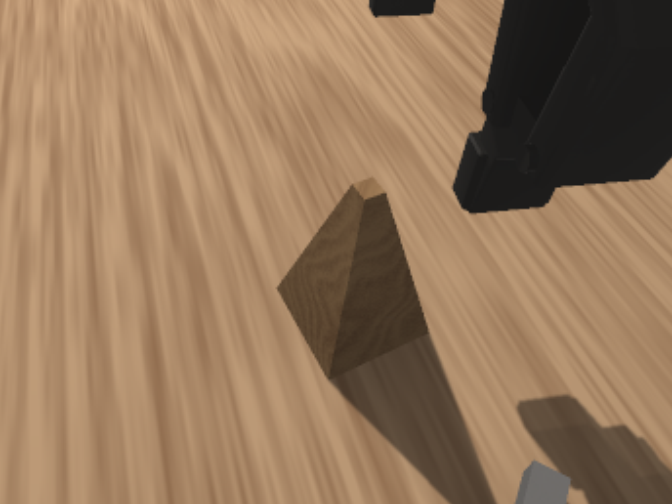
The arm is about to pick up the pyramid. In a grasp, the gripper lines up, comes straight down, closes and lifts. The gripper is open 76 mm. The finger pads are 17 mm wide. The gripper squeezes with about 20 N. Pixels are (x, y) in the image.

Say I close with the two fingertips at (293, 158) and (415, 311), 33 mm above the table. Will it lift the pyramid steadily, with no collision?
Yes.
